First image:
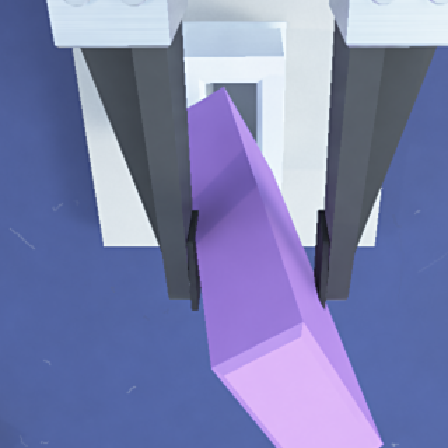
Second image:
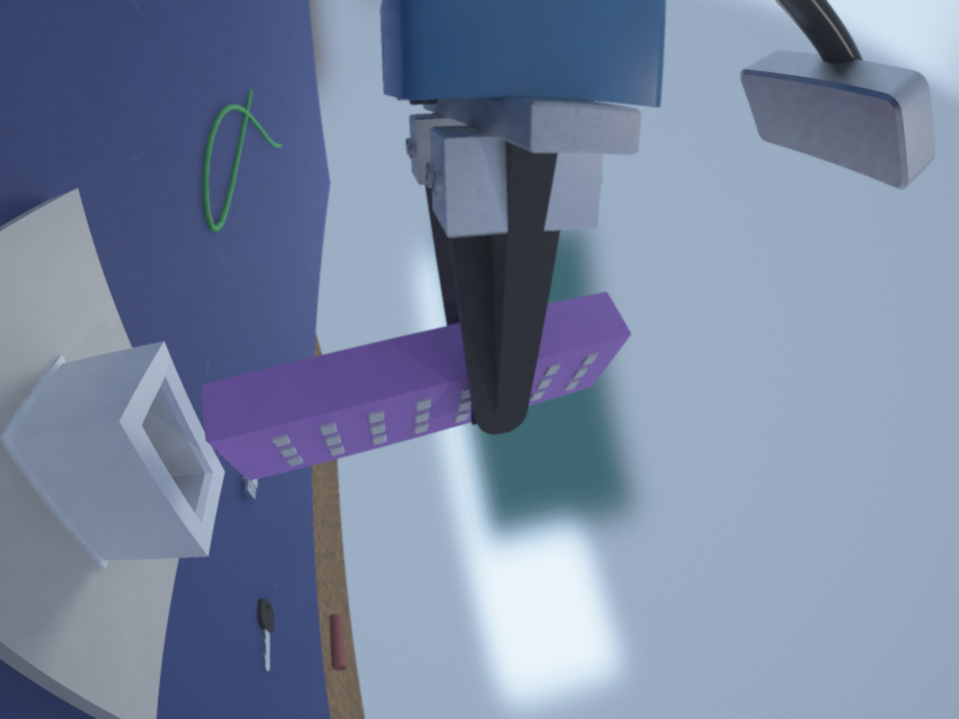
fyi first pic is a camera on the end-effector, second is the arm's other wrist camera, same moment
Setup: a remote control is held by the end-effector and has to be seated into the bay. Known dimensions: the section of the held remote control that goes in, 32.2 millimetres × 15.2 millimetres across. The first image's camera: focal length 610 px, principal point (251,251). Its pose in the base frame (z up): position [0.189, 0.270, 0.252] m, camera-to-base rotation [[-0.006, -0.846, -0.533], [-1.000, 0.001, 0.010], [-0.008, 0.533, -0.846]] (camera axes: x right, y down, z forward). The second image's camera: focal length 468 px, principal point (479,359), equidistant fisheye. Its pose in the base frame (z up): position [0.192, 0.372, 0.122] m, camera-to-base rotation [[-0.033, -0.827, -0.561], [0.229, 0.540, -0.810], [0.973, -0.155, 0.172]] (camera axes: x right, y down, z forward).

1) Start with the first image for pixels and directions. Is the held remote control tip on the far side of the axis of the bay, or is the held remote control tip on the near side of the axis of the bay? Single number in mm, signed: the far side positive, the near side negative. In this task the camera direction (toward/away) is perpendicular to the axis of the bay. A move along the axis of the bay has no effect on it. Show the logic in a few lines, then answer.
The first image: tip at (227,141), bay at (231,134)
The second image: tip at (223,438), bay at (181,452)
Let g be the gap along the axis, d the offset away from the first image's camera, and s the offset to the right in the first image
s ≈ -1.1 mm
In the first image it looks 2.4 mm out along the axis: 0.37 g + 0.93 d + 0.01 s = 2.4
In the second image it looks 12.0 mm out along the axis: 0.88 g + 0.26 d + 0.39 s = 12.0
Solving: g = 15.1 mm, d = -3.4 mm
=> -3.4
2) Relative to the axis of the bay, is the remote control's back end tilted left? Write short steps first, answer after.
Tip at (227,141)
50 mm back along its center line: (249,219)
If it were straight, that would be at (218,220)
The difference has a component of 30.6 px right
At about 4.12 px/mm, that's 30.6 / 4.12 = 7.4 mm
Its back end leans asin(7.4 / 50) = 9° that way, so its tip points left
=> no
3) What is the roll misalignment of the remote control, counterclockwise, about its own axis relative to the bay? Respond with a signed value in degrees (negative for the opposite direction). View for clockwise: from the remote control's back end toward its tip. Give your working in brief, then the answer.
Across its tip, its midline runs from (210,151) to (245,131)
Matched to the bay, that would run from (207,143) to (247,140)
So it's rolled about 28° counterclockwise
=> 28
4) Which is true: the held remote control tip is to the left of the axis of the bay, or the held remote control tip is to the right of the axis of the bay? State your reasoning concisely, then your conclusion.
Tip at (227,141), bay at (231,134)
Gap along the axis ≈ 15.0 mm
Pushed straight in, it lands at (229,124)
Its miss has a component of 3.4 px left
Scale that way ≈ 3.0 px/mm
Offset = 3.4 / 3.0 = 1.1 mm
=> left
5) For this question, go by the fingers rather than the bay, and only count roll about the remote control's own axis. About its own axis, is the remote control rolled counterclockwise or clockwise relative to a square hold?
counterclockwise
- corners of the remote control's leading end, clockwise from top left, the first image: (185,112), (221,91), (267,169), (232,188)
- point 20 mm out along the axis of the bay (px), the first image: (229,158)
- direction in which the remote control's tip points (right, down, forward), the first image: [-0.14, -0.53, 0.84]
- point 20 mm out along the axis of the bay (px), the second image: (244,443)
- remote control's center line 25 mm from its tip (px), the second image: (311,416)
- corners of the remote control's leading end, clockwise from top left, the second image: (200,392), (237,436), (243,476), (205,440)
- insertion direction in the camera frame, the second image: [-0.97, 0.15, -0.17]
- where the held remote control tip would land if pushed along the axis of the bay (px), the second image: (175,444)
